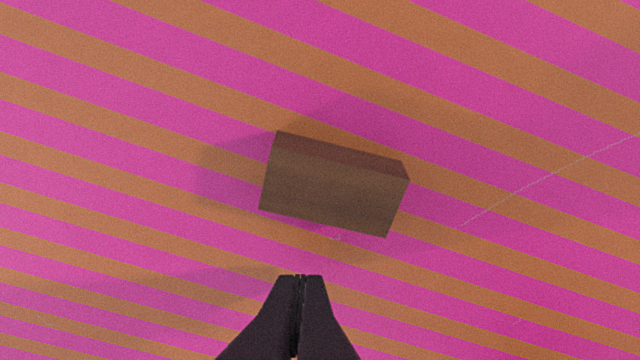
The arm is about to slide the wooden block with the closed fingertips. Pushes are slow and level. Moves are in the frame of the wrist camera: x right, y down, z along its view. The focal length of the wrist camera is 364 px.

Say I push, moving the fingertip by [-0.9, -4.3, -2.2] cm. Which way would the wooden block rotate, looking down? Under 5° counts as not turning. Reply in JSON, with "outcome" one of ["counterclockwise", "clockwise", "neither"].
{"outcome": "clockwise"}
